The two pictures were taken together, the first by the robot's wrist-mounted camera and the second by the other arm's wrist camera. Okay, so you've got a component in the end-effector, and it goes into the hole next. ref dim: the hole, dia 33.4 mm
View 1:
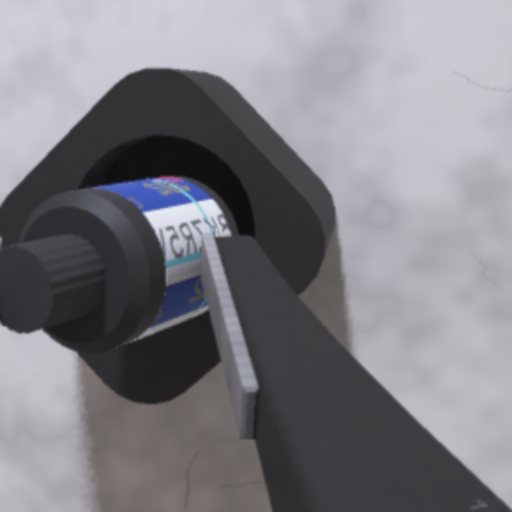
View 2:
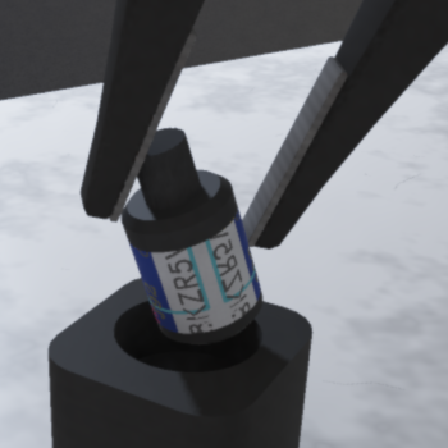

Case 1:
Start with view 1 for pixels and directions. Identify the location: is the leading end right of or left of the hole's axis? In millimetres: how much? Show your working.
Leading end at [182, 245], hole at [159, 230]
Gap along the axis ≈ 4.3 mm
Pushed straight in, it lands at [187, 241]
Its miss has a component of 28.2 px right
Scale that way ≈ 5.6 px/mm
Offset = 28.2 / 5.6 = 5.0 mm
So: 5.0 mm right
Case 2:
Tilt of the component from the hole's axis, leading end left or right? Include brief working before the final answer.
Leading end at [182, 245]
30 mm back along its center line: [78, 273]
If it were straight, that would be at [139, 279]
The difference has a component of 64.0 px left
At about 6.79 px/mm, that's 64.0 / 6.79 = 9.4 mm
Its rear end leans asin(9.4 / 30) = 18° that way, so its leading end points right
So: Right
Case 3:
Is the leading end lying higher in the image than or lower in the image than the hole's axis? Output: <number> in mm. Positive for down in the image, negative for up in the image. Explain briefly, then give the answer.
Leading end at [182, 245], hole at [159, 230]
Gap along the axis ≈ 4.3 mm
Pushed straight in, it lands at [187, 241]
Its miss has a component of 9.4 px down in the image
Scale that way ≈ 5.64 px/mm
Offset = 9.4 / 5.64 = 1.7 mm
So: +1.7
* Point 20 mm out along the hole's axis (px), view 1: [130, 249]
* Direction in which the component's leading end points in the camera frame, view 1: [0.57, -0.15, 0.81]
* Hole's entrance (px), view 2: [187, 331]
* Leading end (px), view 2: [212, 316]
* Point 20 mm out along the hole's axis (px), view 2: [191, 251]
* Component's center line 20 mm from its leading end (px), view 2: [188, 241]
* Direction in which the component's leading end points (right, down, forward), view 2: [0.30, 0.80, 0.51]
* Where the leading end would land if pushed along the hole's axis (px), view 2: [211, 332]
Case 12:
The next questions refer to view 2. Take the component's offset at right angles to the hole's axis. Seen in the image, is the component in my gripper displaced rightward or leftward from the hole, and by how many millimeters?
Rightward, 5.3 mm
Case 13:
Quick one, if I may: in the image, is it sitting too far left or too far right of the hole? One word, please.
right
